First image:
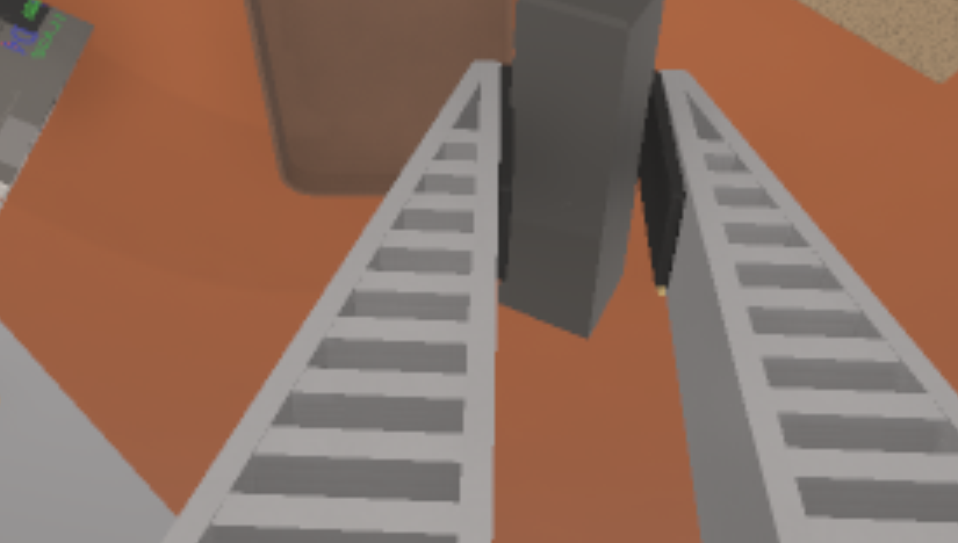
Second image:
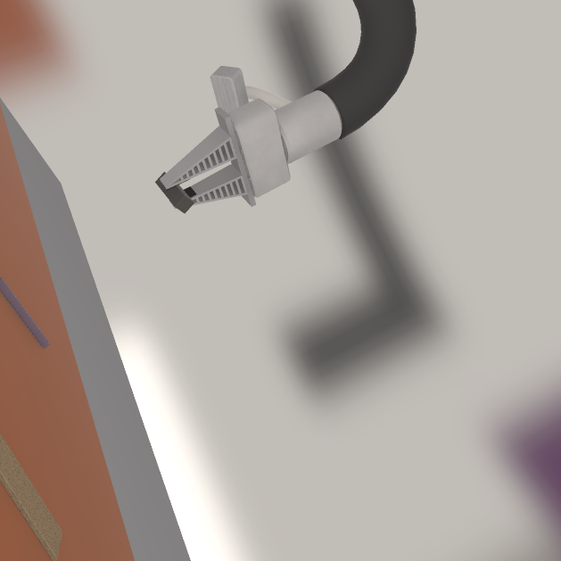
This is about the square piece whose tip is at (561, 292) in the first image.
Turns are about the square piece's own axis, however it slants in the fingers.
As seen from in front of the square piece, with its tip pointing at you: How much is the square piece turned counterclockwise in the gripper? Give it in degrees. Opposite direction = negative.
25
